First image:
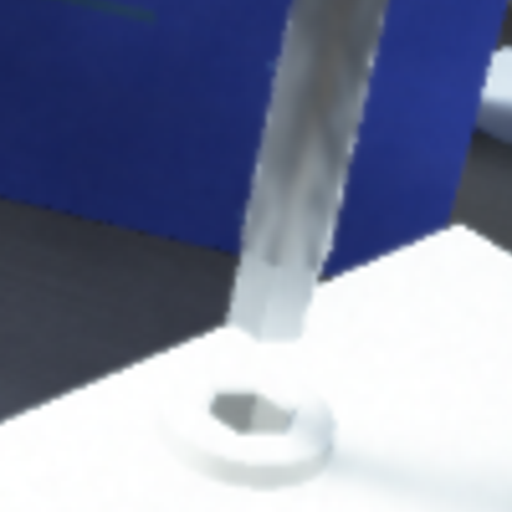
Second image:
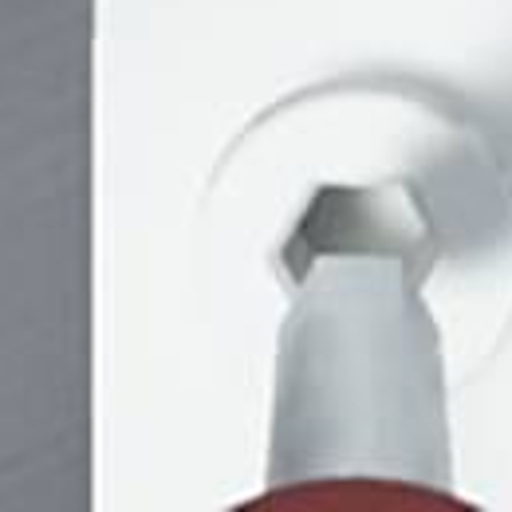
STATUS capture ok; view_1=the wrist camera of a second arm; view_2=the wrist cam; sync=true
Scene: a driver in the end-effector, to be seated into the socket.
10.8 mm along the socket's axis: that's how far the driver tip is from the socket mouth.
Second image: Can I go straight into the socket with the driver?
Yes. It's lined up and straight, so guide it straight in.

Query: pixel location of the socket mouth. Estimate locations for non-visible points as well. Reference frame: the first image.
[249, 407]

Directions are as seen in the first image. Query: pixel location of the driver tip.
[266, 325]

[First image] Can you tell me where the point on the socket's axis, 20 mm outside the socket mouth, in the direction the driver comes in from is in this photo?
[284, 250]

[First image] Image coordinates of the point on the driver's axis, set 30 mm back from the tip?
[323, 72]

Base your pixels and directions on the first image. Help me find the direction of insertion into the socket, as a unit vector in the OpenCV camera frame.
[-0.17, 0.74, 0.66]

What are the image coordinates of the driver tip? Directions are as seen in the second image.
[359, 324]

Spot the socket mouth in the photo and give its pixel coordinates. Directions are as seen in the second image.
[360, 259]

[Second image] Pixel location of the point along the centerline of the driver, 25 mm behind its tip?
[358, 507]

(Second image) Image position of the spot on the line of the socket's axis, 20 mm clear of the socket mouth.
[358, 380]

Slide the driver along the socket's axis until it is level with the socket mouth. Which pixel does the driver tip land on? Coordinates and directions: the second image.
[360, 263]

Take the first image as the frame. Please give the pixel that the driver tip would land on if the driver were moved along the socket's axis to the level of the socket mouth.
[248, 408]
